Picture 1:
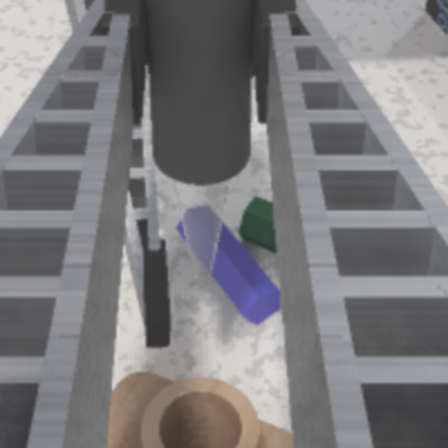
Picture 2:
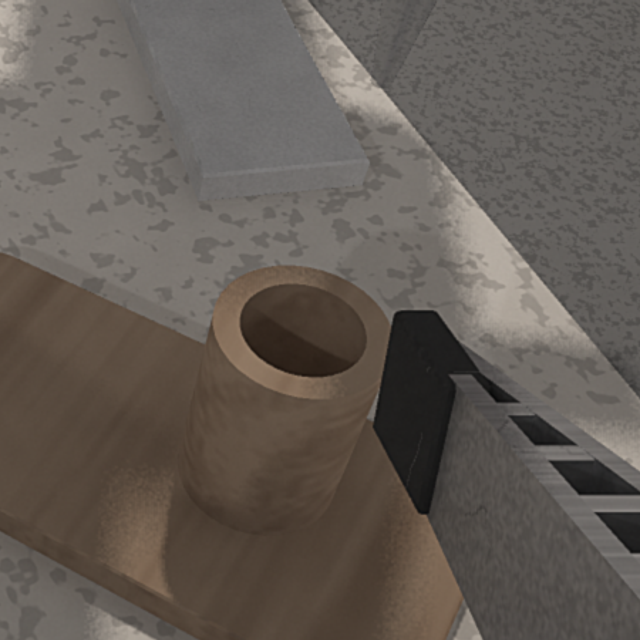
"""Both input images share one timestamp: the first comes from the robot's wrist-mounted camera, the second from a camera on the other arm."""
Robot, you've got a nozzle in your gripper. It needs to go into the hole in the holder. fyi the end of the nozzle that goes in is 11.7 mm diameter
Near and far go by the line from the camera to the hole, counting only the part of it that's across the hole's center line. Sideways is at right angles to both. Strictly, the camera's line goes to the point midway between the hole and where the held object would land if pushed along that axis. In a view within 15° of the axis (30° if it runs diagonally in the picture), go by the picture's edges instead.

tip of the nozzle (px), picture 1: (202, 282)
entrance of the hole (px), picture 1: (200, 427)
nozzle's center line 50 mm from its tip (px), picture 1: (200, 68)
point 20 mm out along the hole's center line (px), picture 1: (199, 366)
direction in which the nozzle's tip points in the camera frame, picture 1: [0.01, 0.83, 0.55]
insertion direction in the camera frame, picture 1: [0.01, 0.83, 0.55]
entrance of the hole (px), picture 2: (302, 329)
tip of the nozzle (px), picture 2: (381, 81)
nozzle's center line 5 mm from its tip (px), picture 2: (393, 44)
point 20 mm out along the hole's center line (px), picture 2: (338, 223)
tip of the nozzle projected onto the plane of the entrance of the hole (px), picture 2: (296, 336)
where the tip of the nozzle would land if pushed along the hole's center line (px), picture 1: (204, 421)
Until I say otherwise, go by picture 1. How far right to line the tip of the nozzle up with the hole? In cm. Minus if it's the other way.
-0.09
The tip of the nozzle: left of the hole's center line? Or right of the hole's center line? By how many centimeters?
right, 0.09 cm
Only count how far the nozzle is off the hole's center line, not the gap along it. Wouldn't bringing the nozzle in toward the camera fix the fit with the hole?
Yes
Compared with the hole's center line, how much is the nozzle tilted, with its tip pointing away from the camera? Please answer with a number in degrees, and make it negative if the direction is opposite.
0
